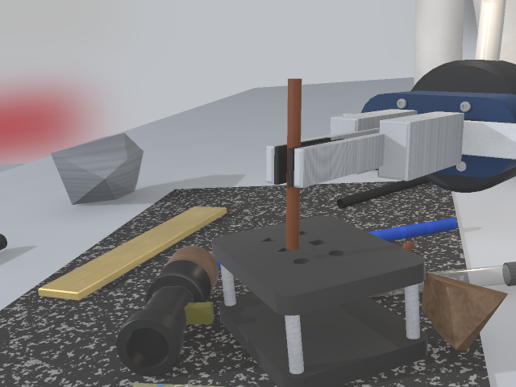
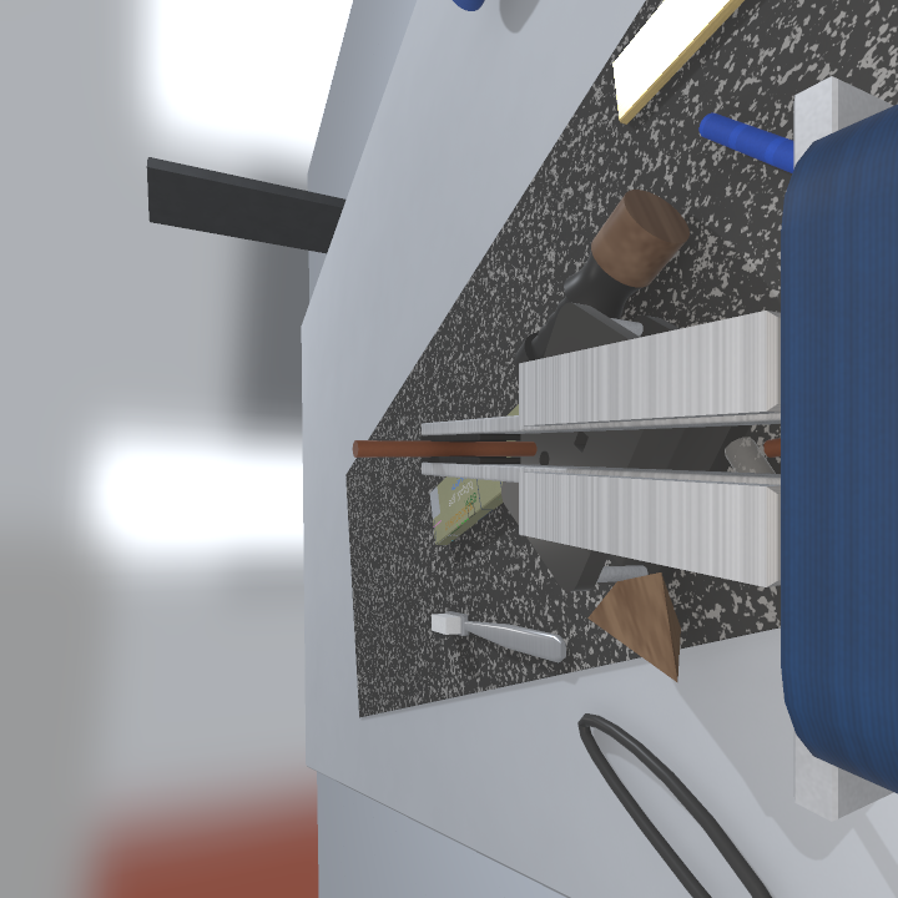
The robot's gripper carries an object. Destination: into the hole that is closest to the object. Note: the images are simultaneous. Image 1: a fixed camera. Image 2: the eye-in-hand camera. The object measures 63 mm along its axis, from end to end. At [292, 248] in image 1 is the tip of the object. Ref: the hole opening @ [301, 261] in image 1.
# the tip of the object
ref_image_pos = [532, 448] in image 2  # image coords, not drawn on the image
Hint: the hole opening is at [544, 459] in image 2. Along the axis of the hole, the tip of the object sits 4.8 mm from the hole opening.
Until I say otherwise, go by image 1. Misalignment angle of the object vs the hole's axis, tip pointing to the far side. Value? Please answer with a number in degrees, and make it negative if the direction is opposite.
-2

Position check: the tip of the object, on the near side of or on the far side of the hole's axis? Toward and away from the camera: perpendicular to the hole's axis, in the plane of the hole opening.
far side

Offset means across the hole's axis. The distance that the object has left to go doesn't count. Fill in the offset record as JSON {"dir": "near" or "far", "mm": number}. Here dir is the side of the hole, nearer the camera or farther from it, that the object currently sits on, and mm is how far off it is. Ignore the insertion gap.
{"dir": "far", "mm": 2}

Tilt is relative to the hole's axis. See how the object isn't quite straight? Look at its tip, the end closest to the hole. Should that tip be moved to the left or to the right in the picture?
Right

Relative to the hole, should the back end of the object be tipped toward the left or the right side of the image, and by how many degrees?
Toward the left side, 5 degrees
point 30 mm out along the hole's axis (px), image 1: [294, 183]
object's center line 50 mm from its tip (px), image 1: [294, 114]
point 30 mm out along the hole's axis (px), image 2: [464, 455]
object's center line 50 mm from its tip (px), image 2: [395, 448]
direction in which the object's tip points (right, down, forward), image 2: [0.88, 0.00, 0.47]
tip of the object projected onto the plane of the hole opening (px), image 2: [544, 449]
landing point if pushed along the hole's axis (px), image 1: [293, 260]
